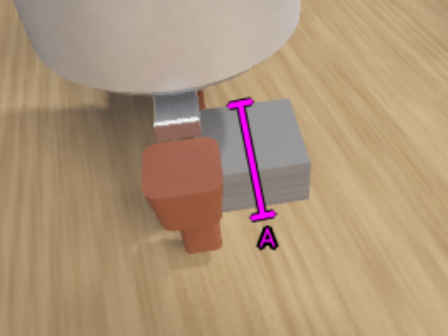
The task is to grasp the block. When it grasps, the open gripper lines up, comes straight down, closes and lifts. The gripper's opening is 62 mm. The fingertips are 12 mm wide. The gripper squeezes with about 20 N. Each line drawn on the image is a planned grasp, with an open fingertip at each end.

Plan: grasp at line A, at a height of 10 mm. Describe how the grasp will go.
It's held firmly, and lifts cleanly.
